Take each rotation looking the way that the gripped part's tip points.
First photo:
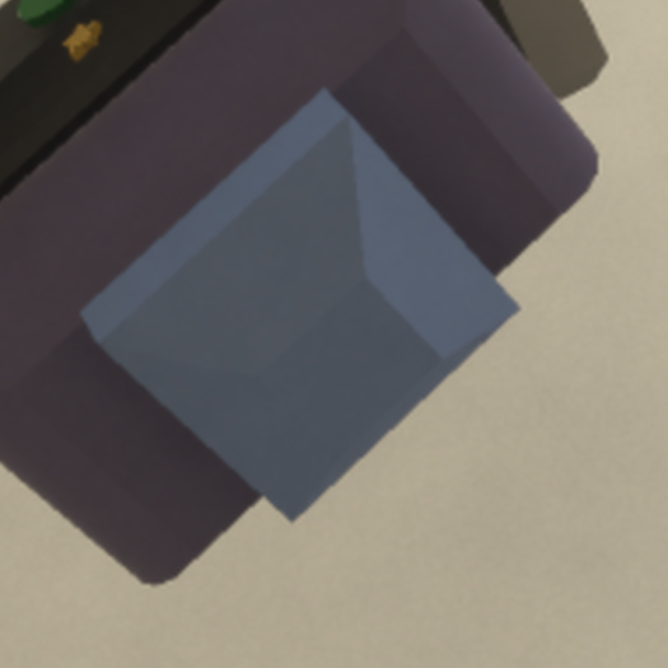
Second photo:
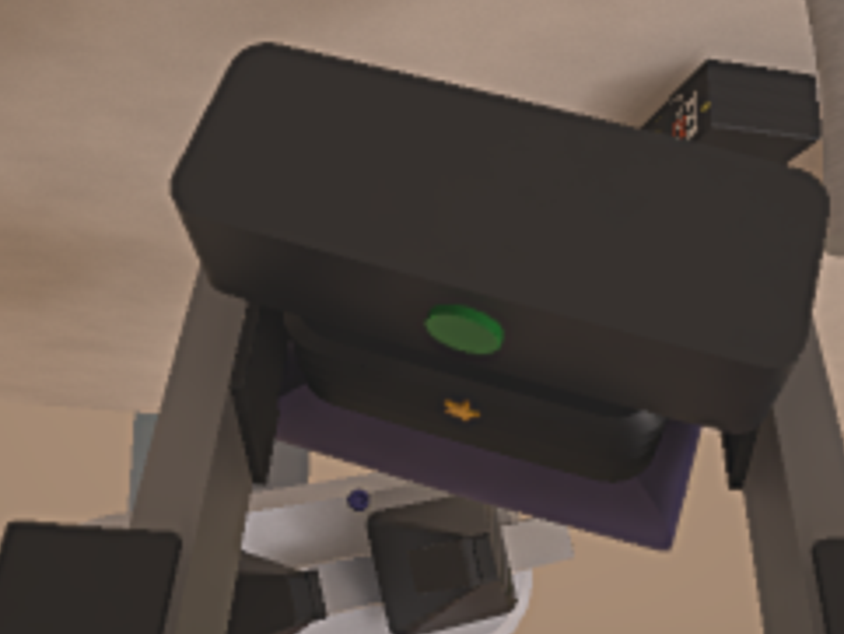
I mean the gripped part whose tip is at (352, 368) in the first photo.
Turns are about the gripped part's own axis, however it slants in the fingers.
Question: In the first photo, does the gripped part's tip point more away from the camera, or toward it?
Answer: Toward
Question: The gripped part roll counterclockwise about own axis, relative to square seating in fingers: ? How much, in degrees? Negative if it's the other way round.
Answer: -16
